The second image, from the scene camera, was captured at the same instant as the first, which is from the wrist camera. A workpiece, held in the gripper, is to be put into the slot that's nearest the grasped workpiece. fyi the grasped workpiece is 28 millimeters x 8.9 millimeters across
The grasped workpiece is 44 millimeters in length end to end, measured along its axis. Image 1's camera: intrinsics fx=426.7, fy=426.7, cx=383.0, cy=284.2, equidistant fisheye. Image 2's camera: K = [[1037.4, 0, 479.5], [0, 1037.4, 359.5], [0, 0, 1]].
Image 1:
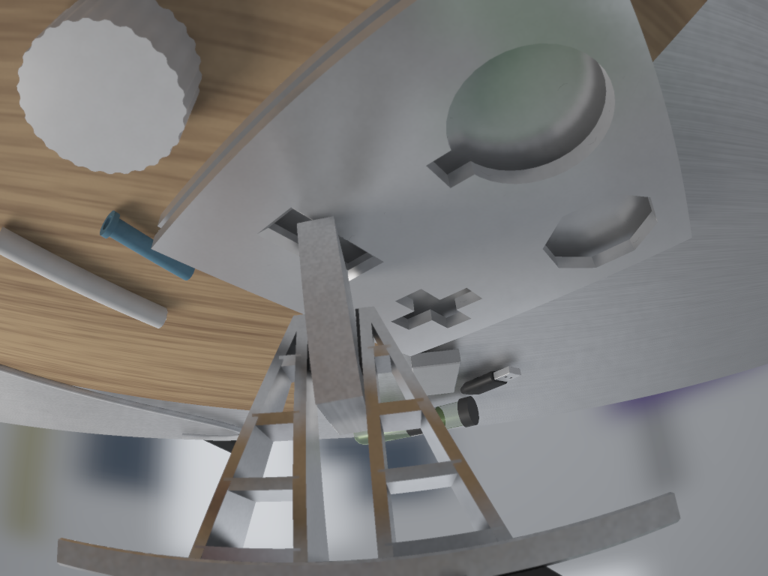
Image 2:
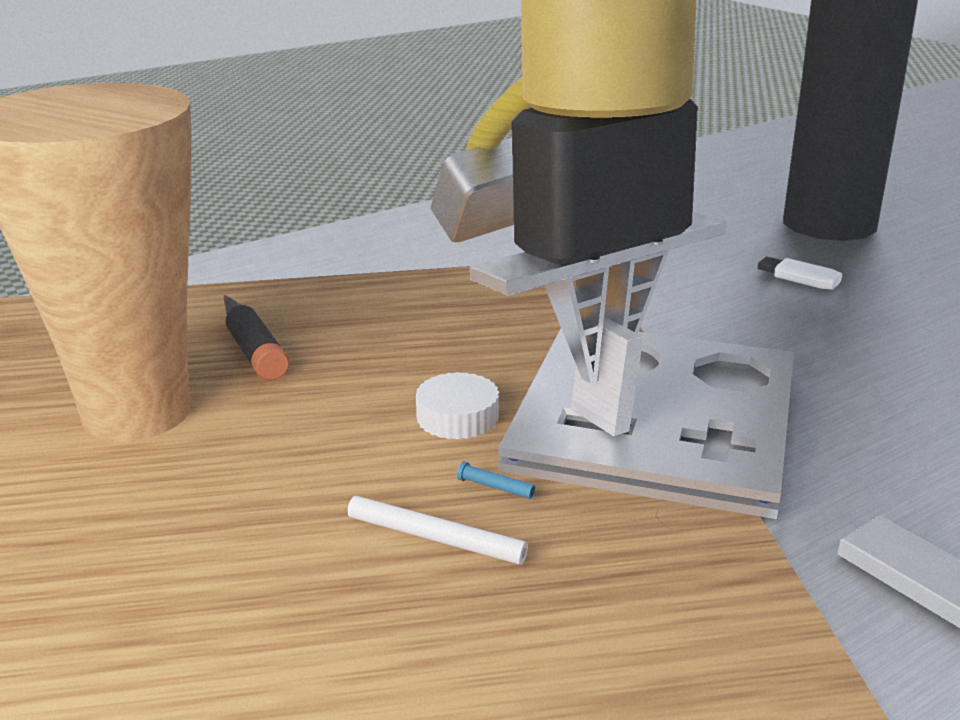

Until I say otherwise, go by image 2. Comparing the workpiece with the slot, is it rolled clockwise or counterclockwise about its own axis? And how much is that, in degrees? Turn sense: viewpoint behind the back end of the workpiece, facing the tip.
Clockwise, 37°
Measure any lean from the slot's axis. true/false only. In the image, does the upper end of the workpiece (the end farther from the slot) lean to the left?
false
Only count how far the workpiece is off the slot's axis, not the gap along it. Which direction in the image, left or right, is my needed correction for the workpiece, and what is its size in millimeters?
Left, 1.1 mm
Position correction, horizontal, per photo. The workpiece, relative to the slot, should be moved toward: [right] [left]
Left
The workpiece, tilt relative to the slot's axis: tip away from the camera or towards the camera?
Towards
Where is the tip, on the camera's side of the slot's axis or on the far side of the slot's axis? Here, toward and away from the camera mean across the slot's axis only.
Camera's side
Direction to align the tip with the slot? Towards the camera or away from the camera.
Away
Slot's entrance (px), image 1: [323, 248]
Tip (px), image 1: [325, 253]
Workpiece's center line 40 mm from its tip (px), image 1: [346, 400]
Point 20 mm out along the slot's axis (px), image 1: [322, 316]
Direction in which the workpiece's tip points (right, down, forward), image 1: [-0.18, -0.83, 0.53]
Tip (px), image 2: [599, 420]
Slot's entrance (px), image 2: [596, 421]
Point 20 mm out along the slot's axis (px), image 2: [599, 381]
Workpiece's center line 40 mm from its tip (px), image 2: [611, 335]
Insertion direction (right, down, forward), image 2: [0.01, 0.88, 0.48]
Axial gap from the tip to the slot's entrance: 0.9 mm
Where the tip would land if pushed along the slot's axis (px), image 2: [599, 422]
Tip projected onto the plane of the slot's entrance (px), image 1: [325, 251]
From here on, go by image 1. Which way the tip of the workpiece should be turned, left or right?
It should be turned to the right.
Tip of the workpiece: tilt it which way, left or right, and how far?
6° to the right
